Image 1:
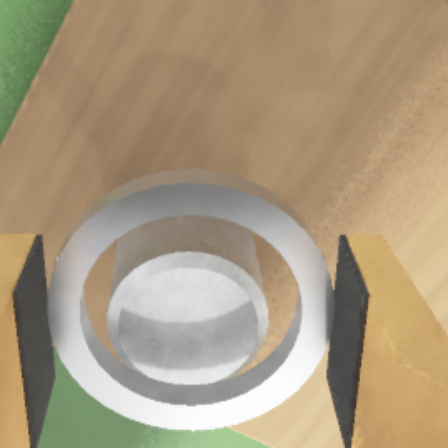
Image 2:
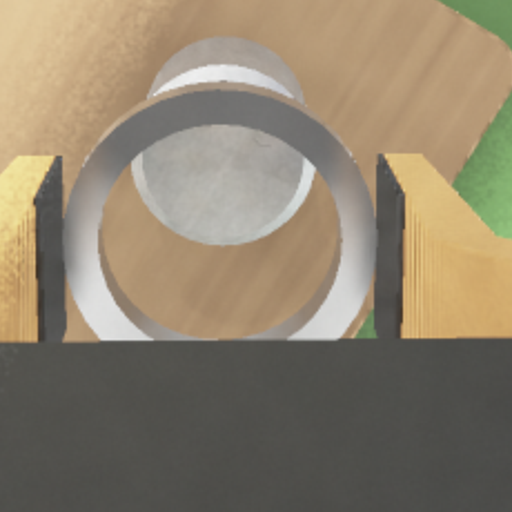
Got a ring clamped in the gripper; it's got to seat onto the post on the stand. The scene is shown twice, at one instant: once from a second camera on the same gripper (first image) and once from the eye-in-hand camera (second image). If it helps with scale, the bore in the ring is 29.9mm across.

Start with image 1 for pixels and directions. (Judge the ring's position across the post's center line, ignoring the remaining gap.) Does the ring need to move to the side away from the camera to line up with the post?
Yes
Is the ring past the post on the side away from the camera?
No
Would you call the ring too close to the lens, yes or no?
Yes
